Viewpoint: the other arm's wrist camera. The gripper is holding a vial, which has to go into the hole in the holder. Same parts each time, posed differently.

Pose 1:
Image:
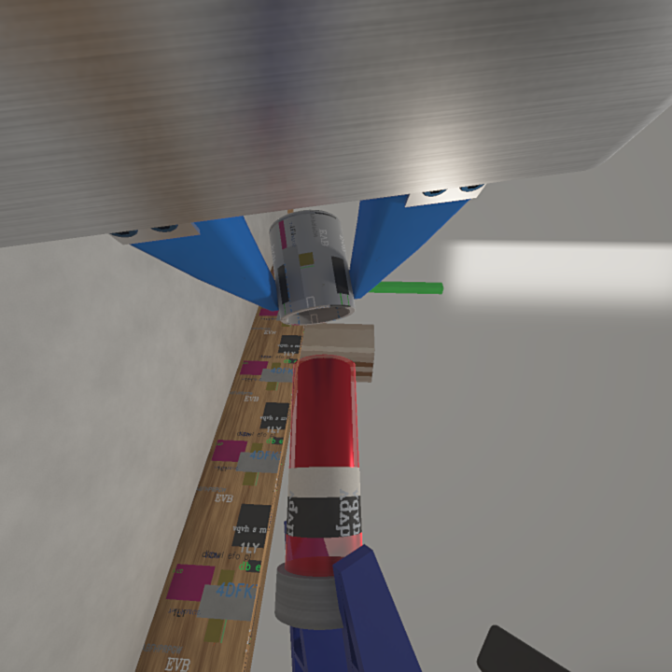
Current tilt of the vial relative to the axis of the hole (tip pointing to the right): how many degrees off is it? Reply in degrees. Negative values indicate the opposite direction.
8

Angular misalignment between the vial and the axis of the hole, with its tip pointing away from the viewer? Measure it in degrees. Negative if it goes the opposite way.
15

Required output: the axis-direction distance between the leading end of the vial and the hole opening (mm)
22 mm

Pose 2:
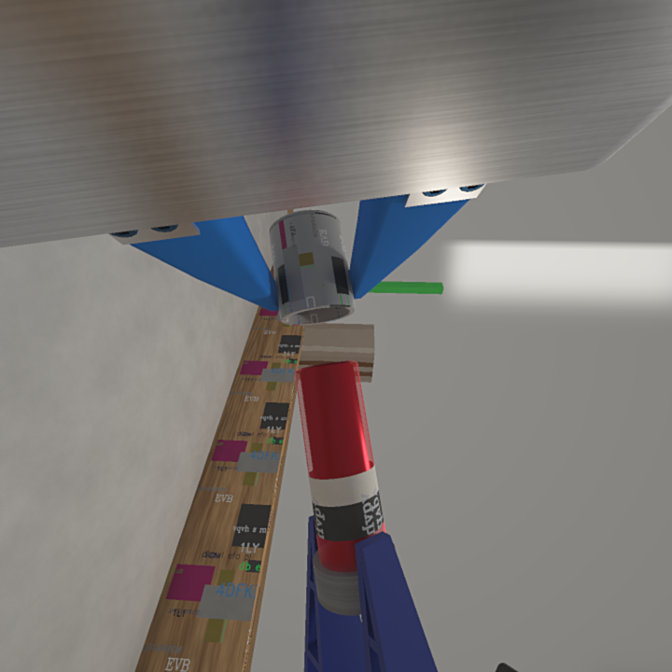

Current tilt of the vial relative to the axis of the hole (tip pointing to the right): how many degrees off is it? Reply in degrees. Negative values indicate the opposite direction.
0

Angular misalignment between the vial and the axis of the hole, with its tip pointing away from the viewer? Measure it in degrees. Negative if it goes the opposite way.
0

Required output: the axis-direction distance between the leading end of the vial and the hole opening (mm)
23 mm

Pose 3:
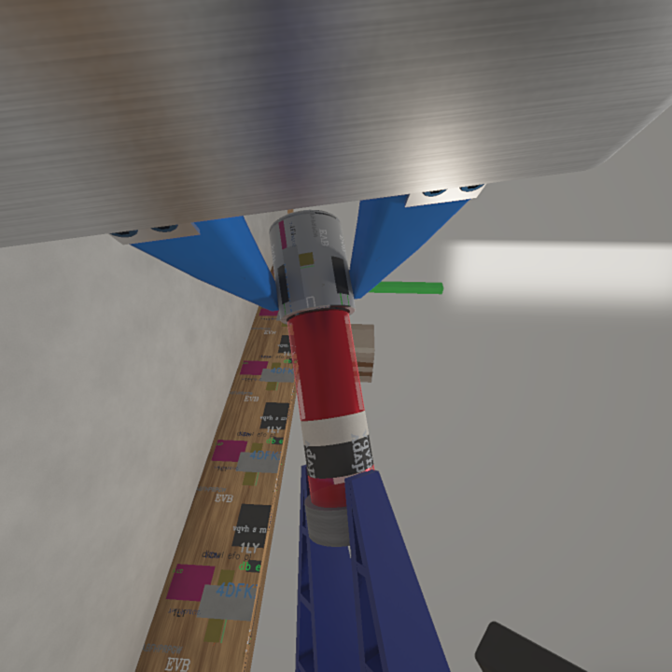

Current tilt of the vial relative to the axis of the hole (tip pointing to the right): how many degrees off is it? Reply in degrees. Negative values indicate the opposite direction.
0

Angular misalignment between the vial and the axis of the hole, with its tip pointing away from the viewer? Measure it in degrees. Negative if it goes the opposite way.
0

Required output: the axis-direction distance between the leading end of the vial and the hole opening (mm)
0 mm

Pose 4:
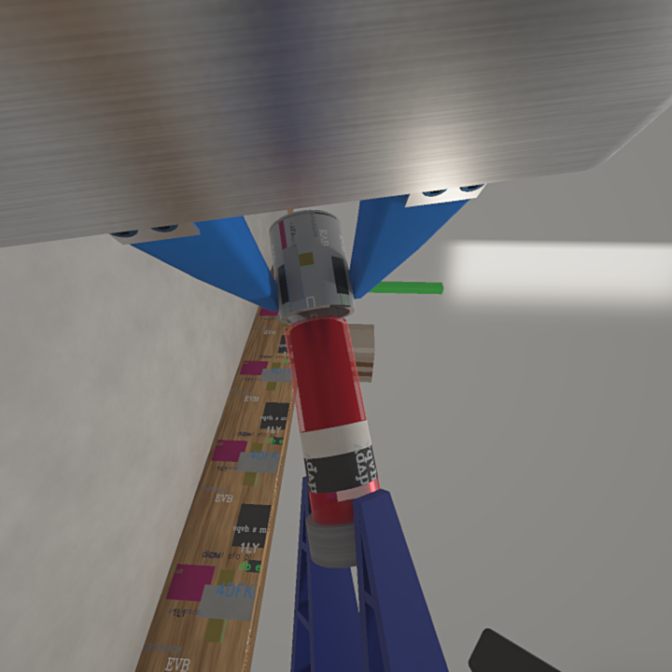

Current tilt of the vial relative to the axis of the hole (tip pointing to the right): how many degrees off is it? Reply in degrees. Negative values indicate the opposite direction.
-1

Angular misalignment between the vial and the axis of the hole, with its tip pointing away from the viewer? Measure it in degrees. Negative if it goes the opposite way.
4

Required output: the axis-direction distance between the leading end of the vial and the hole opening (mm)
4 mm

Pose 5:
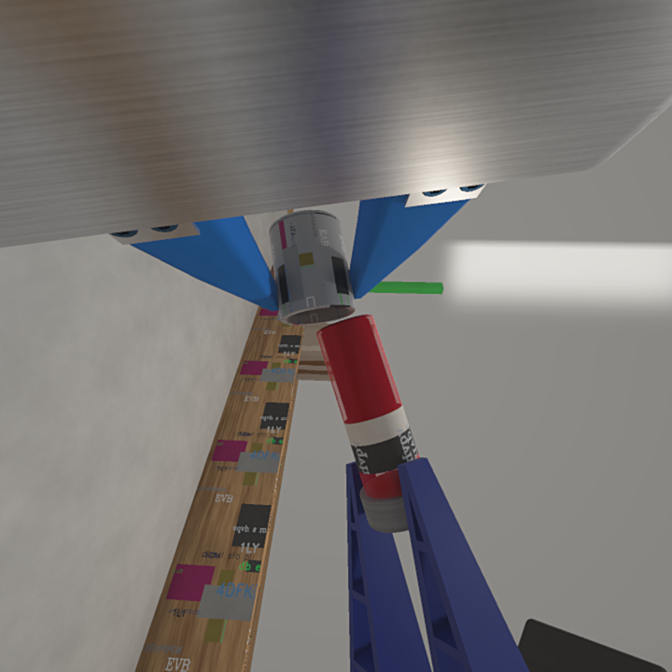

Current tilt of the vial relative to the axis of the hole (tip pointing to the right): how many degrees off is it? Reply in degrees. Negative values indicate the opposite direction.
-9

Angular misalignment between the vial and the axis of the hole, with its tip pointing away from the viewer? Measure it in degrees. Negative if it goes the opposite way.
-4

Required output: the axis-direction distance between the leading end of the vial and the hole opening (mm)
4 mm

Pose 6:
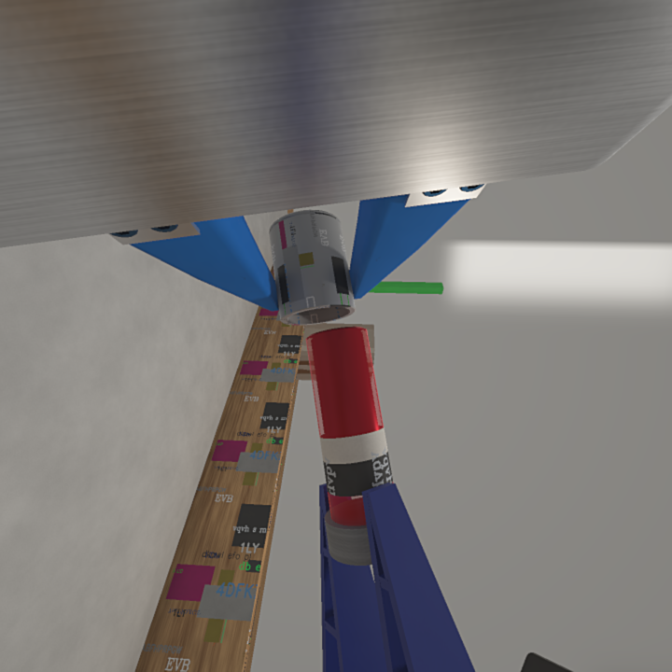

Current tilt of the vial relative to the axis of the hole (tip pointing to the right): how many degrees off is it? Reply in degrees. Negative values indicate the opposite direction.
0

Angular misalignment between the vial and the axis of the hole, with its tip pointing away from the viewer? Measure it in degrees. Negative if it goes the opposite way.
0

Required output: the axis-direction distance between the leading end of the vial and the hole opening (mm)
9 mm
